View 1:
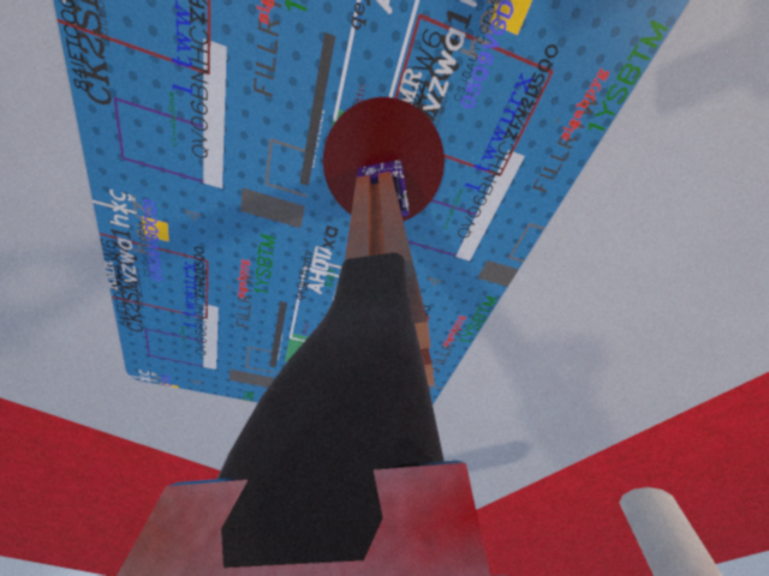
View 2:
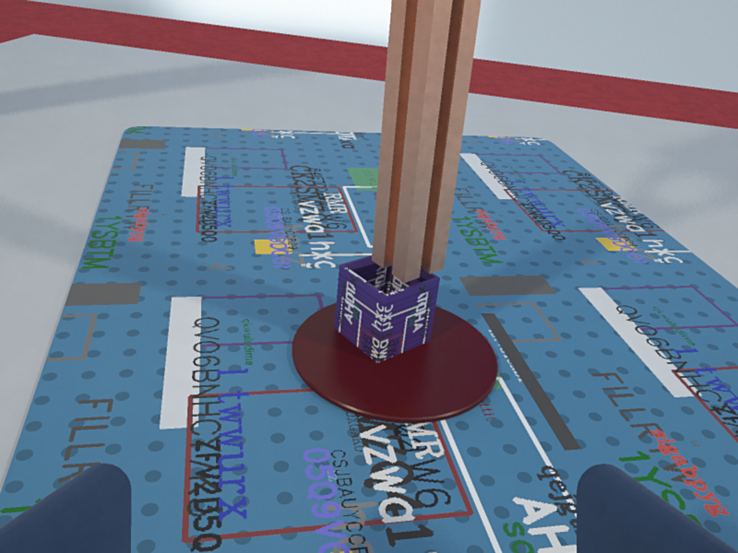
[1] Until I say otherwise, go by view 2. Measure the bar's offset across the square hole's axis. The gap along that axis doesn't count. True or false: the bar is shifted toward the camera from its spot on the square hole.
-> True

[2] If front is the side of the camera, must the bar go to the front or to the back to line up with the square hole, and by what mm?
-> To the back, 1.9 mm.

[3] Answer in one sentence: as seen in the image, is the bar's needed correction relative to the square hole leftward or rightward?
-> Its needed correction is leftward.

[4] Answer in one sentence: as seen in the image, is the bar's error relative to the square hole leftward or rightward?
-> Its error is rightward.

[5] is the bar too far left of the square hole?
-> no
